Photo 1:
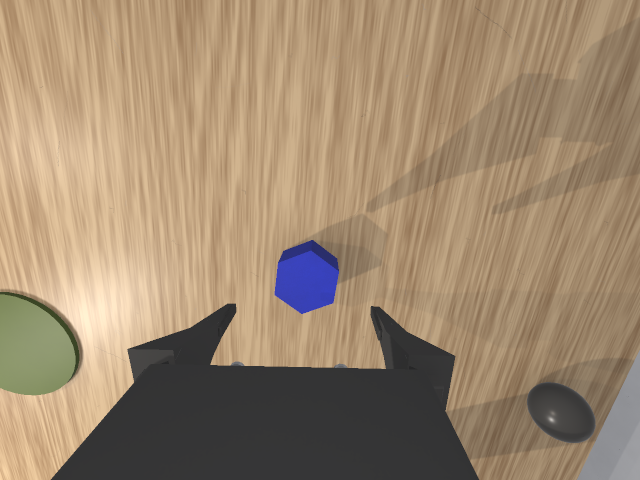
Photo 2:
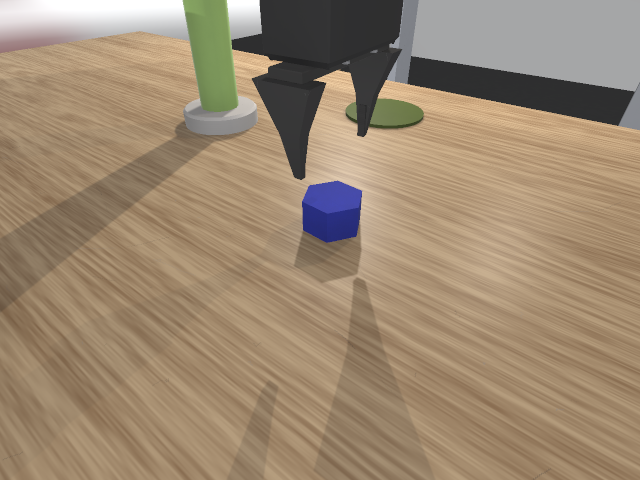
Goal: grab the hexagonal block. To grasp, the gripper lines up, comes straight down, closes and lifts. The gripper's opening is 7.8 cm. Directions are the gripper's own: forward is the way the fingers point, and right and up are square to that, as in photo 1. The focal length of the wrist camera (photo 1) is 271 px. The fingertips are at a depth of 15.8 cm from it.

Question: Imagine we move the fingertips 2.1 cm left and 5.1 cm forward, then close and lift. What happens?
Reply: A finger hits the hexagonal block on the way in.
